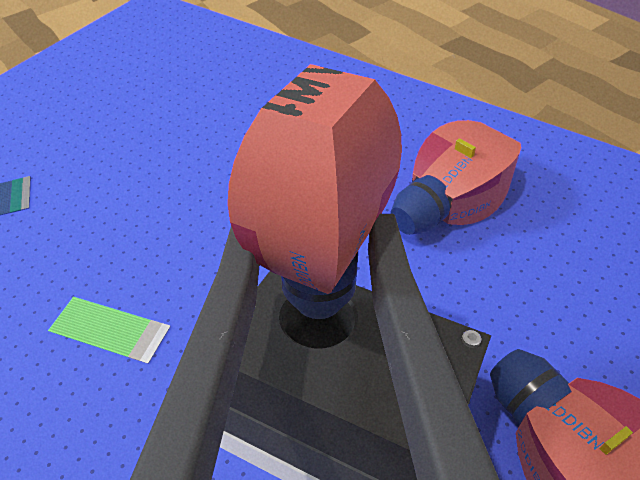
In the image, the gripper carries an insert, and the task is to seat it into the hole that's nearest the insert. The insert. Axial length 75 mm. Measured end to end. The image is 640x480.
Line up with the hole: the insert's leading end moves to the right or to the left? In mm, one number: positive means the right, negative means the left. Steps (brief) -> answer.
Tip at (318, 300), hole at (318, 316)
Gap along the axis ≈ 9.0 mm
Pushed straight in, it lands at (318, 317)
Its miss has a component of 0.0 px to the left
Scale that way ≈ 2.95 px/mm
Offset = 0.0 / 2.95 = 0.0 mm
Answer: 0.0
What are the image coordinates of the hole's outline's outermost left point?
(282, 316)
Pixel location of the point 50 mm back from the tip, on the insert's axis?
(319, 178)
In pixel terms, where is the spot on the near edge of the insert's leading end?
(318, 318)
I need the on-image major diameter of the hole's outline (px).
73 px
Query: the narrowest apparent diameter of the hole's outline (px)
57 px
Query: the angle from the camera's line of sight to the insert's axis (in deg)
40°
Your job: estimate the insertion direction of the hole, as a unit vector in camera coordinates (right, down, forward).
[0.00, 0.72, 0.69]
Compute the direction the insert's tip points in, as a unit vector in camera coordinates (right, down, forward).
[0.00, 0.72, 0.69]
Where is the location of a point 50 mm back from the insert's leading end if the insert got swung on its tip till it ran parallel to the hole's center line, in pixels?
(319, 178)
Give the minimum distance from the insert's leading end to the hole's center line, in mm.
0.6 mm
